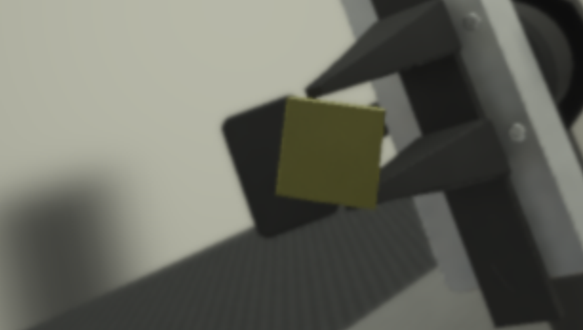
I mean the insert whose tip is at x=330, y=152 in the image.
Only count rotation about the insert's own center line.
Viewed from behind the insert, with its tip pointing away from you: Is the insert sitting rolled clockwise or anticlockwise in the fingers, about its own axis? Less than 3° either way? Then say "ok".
anticlockwise
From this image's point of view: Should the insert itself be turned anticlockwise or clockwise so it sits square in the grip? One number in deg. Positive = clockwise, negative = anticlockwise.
-26
